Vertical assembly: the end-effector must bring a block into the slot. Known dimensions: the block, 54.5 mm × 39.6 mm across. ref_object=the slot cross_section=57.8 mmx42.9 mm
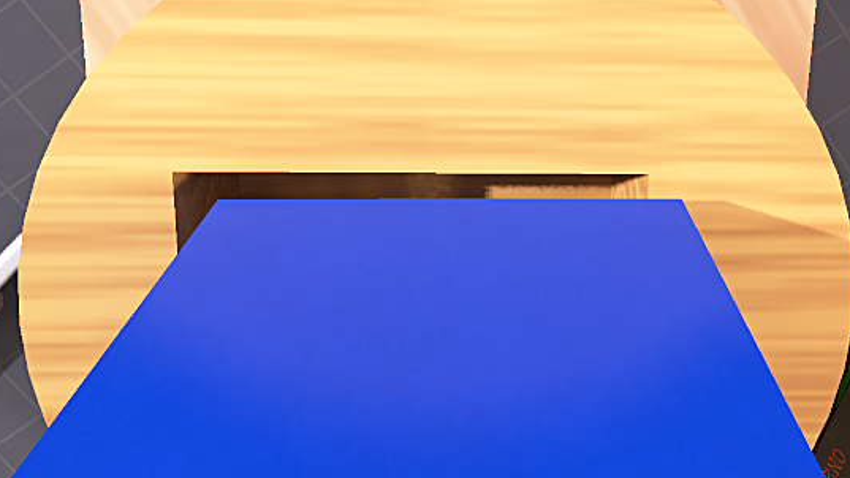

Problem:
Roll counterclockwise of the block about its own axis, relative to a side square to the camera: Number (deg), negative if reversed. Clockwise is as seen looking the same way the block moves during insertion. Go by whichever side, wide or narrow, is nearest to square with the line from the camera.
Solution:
4

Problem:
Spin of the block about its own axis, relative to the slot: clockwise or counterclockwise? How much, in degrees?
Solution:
Counterclockwise, 1°
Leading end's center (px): [452, 348]
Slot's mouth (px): [414, 331]
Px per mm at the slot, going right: 7.9
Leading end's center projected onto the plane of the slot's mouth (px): [453, 331]
